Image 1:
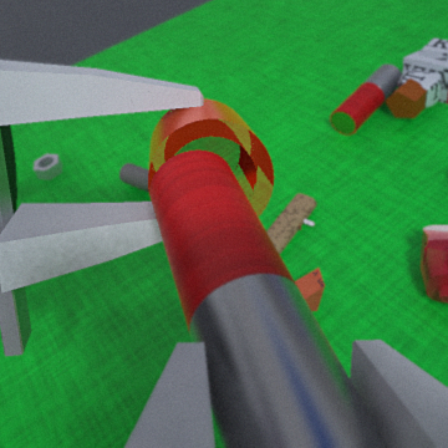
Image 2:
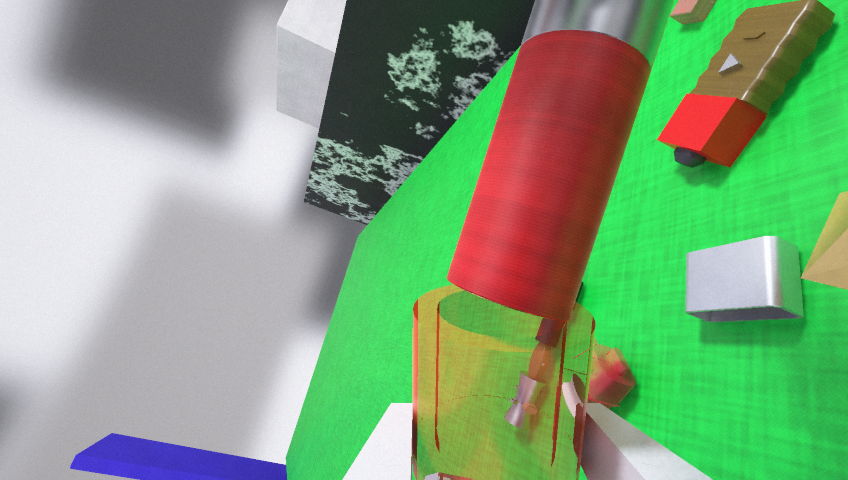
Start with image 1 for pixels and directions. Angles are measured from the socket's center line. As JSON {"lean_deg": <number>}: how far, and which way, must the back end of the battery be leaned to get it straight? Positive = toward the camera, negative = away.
{"lean_deg": 19}
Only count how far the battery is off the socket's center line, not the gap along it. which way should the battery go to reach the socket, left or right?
right
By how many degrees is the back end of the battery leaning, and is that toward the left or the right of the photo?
6°, toward the right.
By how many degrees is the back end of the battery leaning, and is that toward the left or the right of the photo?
6°, toward the right.
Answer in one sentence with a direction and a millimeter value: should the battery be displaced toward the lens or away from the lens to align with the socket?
It should be displaced 1.5 mm away from the lens.
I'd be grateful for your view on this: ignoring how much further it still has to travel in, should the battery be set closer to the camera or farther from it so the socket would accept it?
farther
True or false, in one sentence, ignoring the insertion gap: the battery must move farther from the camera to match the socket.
True, it must move farther from the camera.
